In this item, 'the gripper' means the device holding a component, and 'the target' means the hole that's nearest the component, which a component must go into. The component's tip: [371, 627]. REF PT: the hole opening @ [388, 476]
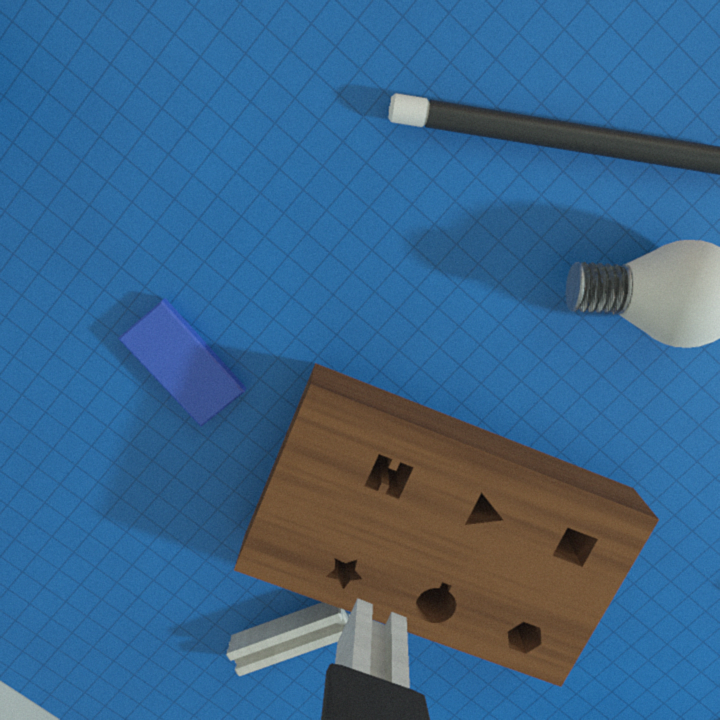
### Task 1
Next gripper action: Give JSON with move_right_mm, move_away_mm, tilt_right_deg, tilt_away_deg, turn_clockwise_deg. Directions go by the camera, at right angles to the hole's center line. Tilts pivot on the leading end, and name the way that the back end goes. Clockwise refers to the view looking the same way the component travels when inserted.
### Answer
{"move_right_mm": 5.6, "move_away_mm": 6.6, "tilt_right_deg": 2, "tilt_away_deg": 4, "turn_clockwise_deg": 0}

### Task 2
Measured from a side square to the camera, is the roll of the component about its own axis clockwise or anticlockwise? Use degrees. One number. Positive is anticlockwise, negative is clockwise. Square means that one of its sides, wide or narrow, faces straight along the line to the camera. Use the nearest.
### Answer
-21
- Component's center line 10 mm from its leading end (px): [370, 662]
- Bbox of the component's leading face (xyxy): [342, 602, 401, 652]
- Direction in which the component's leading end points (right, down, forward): [0.04, -0.21, 0.98]
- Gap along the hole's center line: 76.7 mm
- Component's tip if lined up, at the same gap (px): [404, 656]
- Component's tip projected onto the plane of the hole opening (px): [368, 456]
